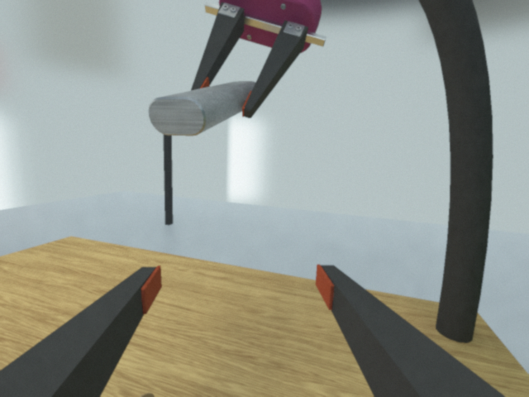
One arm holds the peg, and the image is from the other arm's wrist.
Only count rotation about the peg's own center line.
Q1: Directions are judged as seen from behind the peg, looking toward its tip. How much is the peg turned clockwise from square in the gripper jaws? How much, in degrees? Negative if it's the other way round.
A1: 16.5
